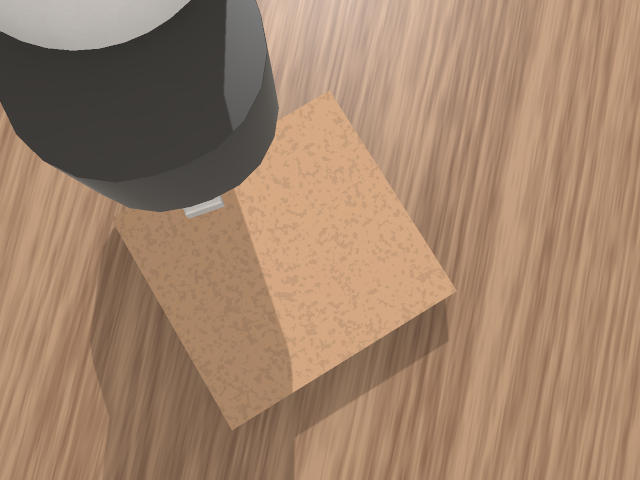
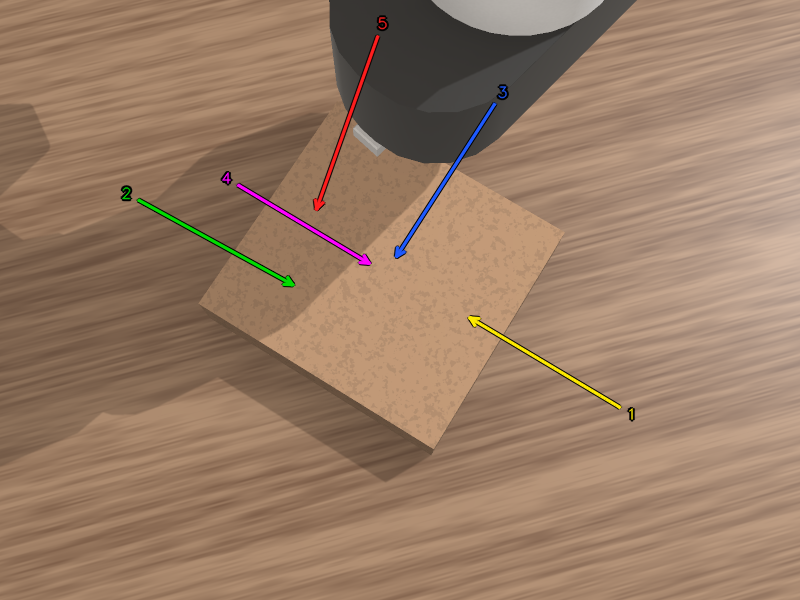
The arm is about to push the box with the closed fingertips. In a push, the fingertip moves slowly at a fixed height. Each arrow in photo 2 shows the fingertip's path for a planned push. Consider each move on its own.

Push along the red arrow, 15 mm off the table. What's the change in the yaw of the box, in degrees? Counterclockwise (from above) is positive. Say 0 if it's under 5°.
23

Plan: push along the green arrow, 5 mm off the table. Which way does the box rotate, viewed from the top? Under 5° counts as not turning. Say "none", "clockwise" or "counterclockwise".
counterclockwise
